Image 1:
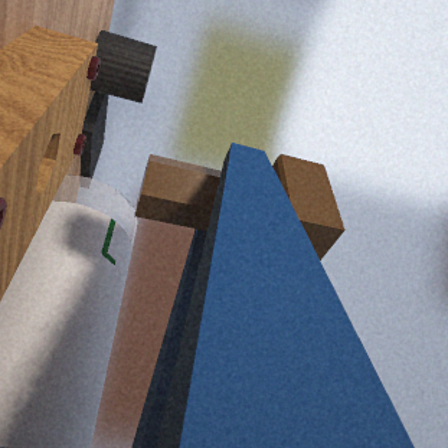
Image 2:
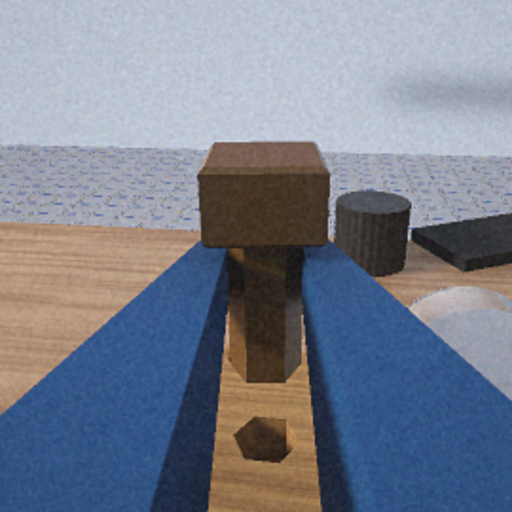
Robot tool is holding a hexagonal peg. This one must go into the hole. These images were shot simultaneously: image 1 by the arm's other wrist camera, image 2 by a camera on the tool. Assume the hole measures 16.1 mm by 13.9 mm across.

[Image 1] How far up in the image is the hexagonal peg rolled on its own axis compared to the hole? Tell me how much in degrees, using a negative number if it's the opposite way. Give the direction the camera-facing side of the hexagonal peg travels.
-8
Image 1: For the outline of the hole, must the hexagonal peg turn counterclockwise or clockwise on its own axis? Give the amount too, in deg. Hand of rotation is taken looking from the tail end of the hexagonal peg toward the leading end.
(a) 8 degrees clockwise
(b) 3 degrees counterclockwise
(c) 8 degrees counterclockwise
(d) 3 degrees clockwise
a
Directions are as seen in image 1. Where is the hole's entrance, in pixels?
(48, 163)
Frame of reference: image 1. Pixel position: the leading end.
(142, 184)
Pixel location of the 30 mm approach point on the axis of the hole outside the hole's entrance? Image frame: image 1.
(176, 191)
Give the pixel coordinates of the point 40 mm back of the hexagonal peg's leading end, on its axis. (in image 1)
(293, 217)
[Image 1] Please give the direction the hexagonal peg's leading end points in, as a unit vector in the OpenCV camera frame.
[-0.94, -0.25, -0.22]
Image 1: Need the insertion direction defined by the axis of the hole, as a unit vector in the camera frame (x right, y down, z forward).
[-0.94, -0.25, -0.22]
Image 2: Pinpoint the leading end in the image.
(265, 363)
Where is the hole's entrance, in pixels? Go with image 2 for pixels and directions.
(266, 438)
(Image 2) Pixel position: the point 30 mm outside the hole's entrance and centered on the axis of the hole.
(265, 330)
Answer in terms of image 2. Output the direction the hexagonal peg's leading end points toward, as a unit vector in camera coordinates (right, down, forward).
[0.01, 0.92, 0.40]
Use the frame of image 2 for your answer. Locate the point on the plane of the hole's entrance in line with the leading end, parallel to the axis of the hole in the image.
(266, 438)
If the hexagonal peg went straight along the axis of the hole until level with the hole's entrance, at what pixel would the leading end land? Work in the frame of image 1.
(48, 163)
